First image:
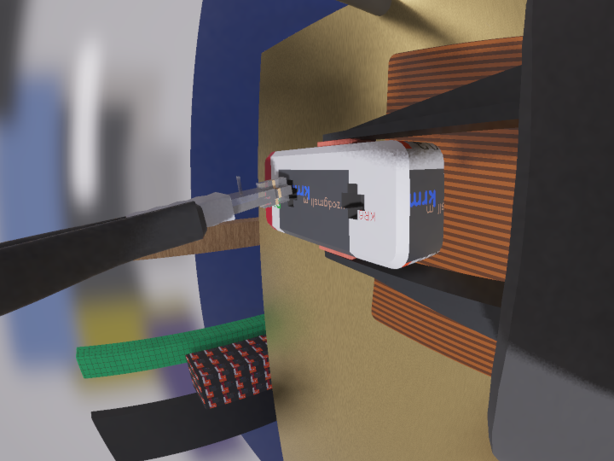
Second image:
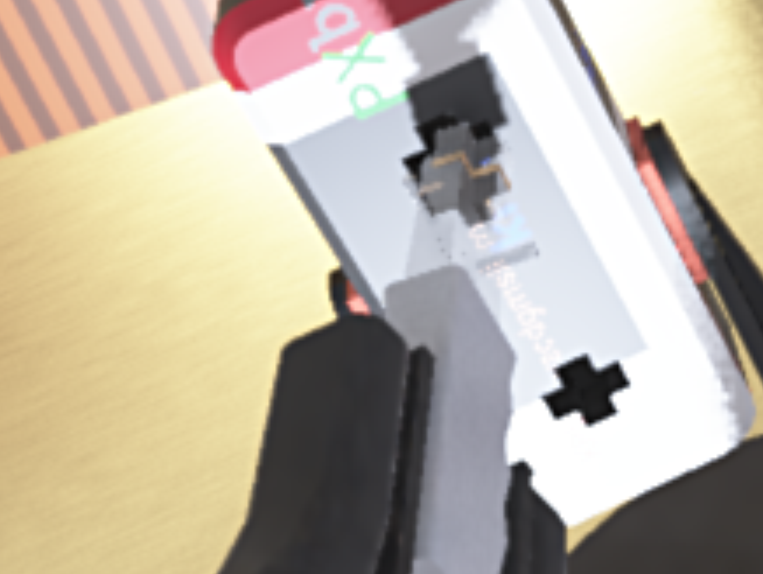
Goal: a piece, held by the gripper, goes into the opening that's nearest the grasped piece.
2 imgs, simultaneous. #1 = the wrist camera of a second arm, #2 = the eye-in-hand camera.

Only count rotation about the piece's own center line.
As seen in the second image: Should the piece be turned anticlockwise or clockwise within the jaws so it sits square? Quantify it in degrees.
Anticlockwise, 8 degrees
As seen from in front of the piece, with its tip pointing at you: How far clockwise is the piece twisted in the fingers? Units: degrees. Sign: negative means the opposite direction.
-8
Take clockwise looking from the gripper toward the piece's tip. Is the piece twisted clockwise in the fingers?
Yes
